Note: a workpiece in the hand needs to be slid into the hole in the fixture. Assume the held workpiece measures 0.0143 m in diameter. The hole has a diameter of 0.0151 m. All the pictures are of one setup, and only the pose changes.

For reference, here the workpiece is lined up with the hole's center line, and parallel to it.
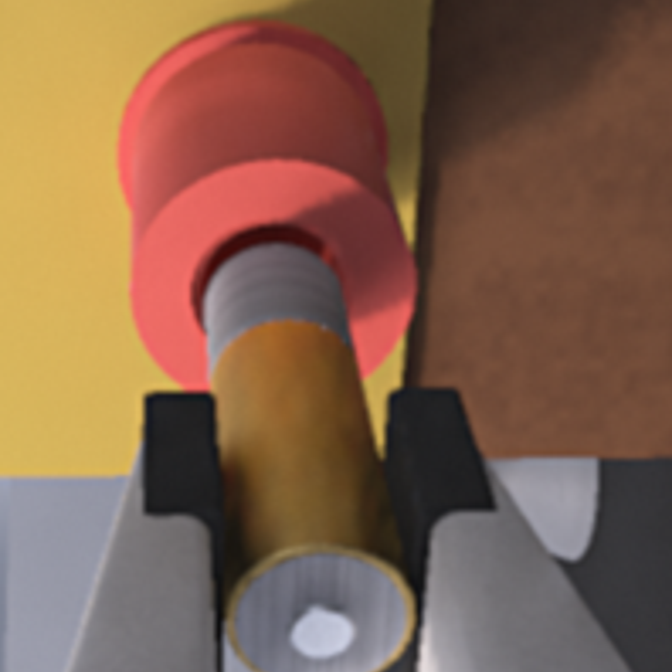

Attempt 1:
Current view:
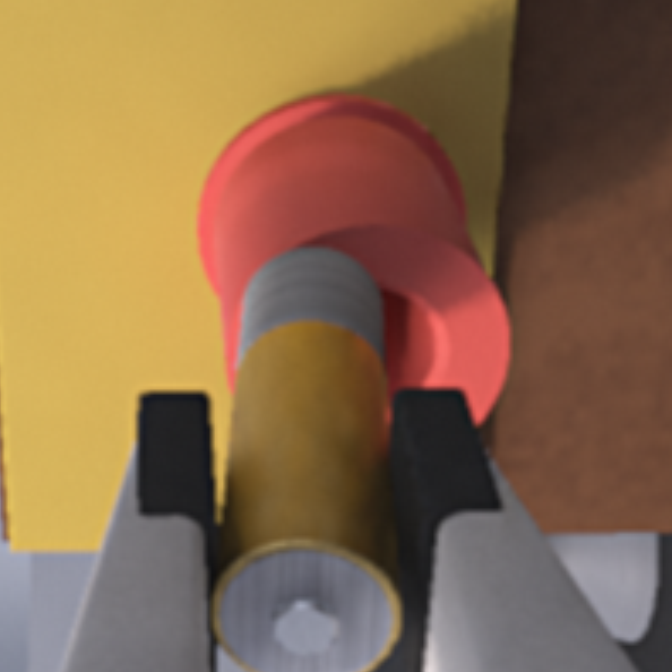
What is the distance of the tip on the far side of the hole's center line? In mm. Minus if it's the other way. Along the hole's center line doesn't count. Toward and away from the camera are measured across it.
-7.5
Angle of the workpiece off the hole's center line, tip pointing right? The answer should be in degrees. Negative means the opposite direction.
6
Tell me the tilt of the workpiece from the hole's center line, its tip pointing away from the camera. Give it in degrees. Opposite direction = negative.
-2
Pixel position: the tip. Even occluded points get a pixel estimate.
x=312, y=308

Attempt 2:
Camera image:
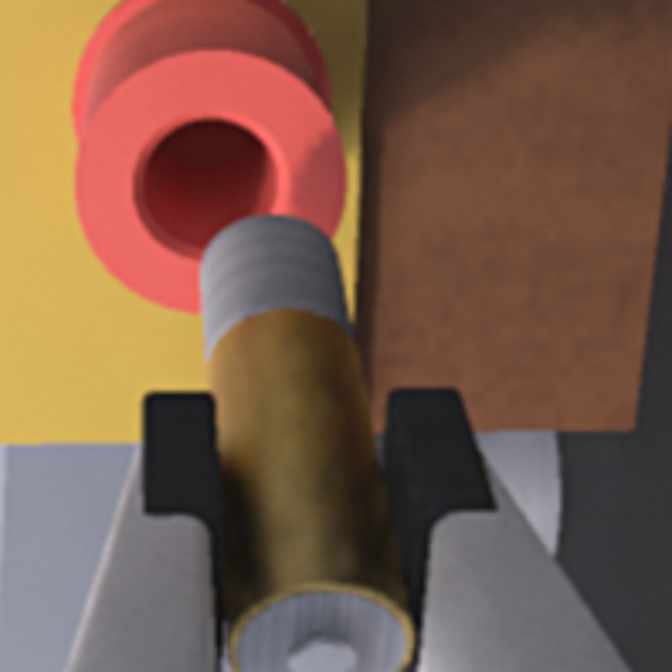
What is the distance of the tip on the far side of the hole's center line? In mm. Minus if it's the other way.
5.4
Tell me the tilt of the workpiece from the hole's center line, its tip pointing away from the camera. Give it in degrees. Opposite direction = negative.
-15
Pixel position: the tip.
x=270, y=270

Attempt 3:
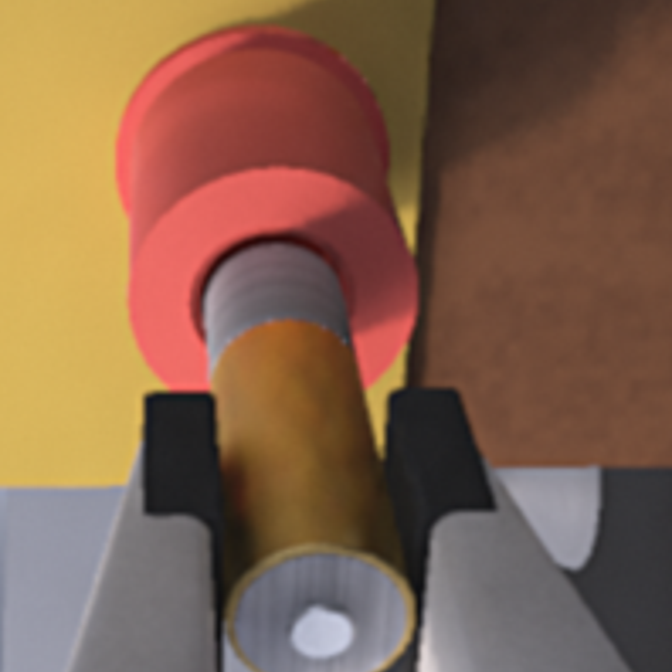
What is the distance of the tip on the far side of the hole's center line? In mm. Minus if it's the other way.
0.3
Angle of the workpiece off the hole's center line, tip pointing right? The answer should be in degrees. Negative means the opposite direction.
0
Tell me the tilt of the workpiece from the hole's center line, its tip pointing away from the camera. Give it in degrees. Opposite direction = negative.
0
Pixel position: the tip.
x=274, y=305
